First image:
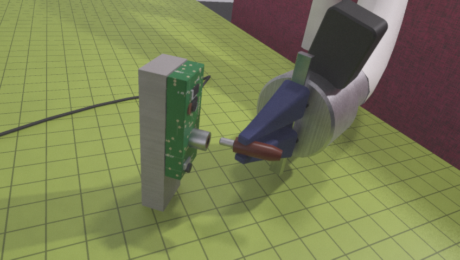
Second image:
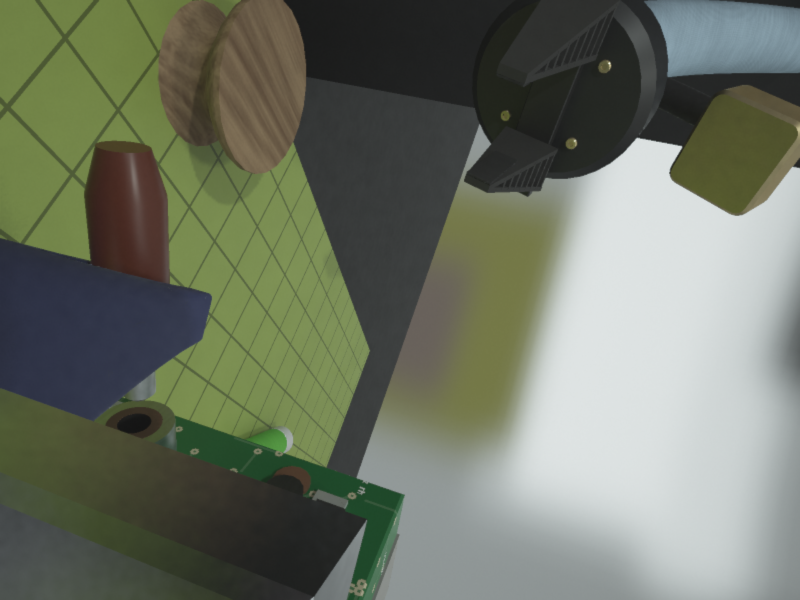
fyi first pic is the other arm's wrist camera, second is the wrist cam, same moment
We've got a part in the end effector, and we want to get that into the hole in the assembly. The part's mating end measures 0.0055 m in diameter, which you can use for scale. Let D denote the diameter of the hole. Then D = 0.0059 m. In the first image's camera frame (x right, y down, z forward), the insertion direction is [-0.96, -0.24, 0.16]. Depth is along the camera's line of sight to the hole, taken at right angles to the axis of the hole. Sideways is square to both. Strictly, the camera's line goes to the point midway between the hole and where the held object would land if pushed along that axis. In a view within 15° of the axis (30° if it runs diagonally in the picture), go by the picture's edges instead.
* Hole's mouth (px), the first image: (207, 141)
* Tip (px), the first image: (219, 140)
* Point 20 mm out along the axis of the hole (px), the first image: (234, 148)
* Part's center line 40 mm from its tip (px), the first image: (275, 154)
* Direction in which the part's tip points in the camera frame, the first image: [-0.96, -0.23, 0.17]
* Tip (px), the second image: (139, 394)
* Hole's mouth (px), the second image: (134, 423)
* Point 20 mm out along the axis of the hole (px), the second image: (126, 331)
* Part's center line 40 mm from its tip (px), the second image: (125, 174)
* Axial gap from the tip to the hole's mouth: 8.3 mm
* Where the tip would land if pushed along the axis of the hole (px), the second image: (142, 430)
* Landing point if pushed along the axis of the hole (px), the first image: (208, 137)
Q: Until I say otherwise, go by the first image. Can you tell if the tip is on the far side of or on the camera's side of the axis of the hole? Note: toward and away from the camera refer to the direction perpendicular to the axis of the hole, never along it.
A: Camera's side
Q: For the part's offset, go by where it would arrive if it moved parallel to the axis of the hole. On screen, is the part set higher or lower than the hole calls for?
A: higher
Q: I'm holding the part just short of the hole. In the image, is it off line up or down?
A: up
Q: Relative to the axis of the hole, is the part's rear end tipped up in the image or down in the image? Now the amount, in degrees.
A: Up, 0.7°
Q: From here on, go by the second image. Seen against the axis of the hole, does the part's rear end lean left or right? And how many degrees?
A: Right, 0.6°
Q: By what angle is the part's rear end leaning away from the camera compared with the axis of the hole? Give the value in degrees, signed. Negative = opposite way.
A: -0.6
